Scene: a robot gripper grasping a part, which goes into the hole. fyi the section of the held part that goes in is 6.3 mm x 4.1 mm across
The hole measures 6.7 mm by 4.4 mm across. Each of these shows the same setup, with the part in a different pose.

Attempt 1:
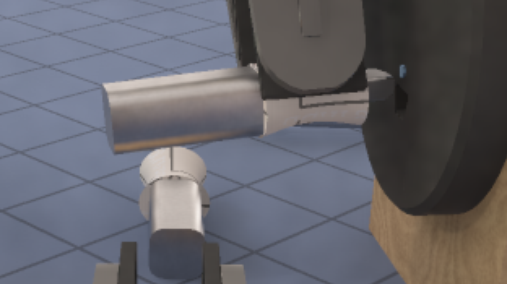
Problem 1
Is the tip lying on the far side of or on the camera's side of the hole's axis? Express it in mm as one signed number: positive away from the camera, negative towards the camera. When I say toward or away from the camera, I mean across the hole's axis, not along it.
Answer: -2.3
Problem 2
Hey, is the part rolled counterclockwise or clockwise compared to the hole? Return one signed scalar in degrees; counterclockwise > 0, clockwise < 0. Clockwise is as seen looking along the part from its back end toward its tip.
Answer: 5
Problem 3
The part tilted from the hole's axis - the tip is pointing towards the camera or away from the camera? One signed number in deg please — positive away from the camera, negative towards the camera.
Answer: 1
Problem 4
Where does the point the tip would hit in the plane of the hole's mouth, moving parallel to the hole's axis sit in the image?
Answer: [405, 83]

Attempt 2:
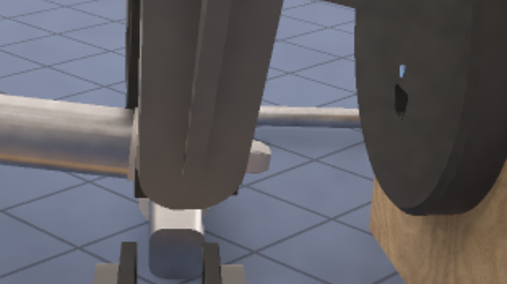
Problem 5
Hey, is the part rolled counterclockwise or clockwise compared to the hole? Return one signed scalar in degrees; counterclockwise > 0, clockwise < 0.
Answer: 3
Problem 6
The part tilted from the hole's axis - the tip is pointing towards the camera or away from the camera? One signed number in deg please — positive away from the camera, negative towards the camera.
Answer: -7
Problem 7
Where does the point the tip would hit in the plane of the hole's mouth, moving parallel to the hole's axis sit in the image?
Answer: [401, 156]

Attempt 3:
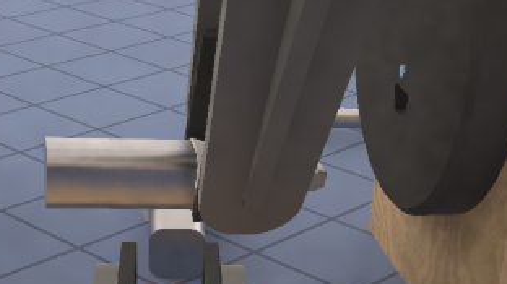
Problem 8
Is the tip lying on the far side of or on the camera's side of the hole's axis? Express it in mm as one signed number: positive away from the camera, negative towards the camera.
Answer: 4.1
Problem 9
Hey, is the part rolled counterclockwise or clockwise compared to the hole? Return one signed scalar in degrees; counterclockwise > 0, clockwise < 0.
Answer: 1
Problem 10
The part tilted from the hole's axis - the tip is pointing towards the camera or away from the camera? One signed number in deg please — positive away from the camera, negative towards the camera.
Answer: 1
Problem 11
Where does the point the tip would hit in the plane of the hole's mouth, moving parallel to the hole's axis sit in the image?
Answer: [392, 174]

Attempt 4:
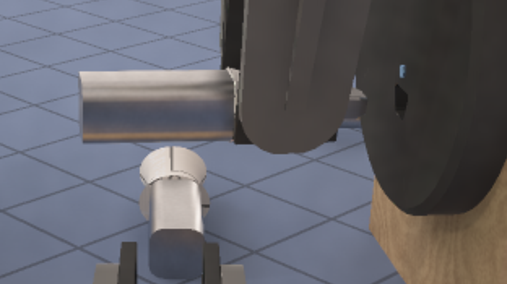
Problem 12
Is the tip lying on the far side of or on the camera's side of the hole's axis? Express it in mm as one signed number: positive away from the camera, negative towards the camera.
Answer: -0.1
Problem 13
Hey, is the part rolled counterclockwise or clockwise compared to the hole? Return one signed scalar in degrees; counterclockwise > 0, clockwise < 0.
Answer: 0
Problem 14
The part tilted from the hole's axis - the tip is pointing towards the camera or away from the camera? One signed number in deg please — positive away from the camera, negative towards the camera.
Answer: 0
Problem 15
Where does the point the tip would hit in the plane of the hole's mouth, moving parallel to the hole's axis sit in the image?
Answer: [400, 102]

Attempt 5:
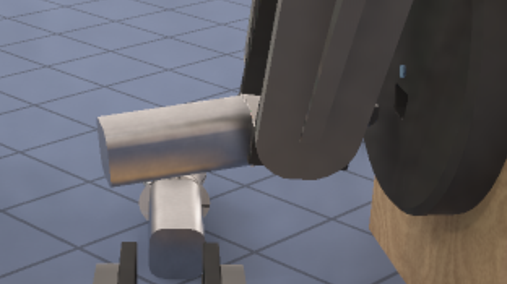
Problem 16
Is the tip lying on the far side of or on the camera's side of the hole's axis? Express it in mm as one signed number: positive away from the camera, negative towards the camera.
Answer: 4.3
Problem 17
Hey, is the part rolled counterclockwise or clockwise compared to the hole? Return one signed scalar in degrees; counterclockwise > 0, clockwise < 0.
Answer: -2
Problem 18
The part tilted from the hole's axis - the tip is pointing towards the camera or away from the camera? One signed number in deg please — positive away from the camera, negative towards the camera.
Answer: 2
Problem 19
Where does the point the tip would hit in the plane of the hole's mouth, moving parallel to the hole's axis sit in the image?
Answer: [391, 109]
